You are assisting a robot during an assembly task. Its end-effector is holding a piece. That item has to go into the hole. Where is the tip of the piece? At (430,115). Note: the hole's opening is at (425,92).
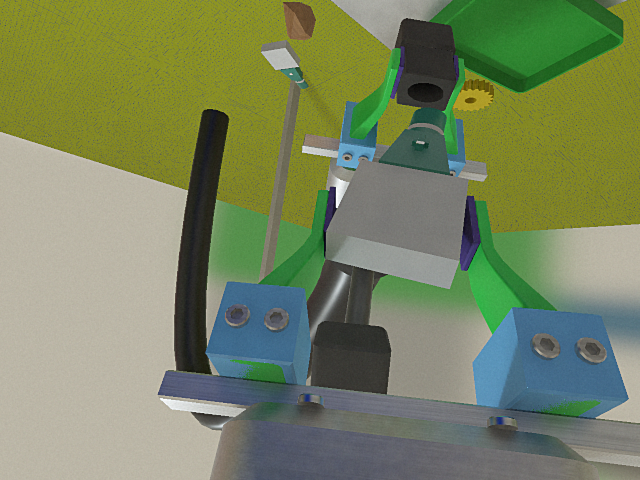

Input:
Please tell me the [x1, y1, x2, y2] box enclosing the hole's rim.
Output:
[407, 82, 444, 102]

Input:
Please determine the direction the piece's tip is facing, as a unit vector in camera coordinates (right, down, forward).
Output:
[0.32, -0.64, 0.70]

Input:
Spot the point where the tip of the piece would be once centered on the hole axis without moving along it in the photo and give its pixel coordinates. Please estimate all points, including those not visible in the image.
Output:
(426,106)

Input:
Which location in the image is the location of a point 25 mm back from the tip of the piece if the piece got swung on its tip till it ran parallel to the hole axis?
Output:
(433,157)

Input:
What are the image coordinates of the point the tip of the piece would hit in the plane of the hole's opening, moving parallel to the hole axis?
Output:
(429,102)

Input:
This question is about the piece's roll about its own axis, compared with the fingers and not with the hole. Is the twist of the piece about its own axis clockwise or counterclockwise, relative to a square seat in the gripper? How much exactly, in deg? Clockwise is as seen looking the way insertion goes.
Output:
1.0° clockwise

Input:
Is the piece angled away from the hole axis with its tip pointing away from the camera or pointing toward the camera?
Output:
away

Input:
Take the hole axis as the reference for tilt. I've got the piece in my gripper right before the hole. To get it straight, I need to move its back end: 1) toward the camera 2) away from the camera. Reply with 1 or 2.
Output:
2

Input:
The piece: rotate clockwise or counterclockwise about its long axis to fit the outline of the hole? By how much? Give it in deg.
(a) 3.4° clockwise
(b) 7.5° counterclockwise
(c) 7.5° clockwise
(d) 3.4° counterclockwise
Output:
c

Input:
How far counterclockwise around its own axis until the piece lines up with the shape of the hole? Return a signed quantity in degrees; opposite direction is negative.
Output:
-7.5

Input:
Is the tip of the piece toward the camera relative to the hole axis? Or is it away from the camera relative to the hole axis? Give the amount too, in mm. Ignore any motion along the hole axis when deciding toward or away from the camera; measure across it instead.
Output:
4.5 mm away

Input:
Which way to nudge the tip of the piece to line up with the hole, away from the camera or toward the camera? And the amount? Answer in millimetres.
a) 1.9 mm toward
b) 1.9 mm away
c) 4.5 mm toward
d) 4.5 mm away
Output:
c

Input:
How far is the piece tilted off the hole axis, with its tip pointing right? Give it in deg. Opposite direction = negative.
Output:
8.7
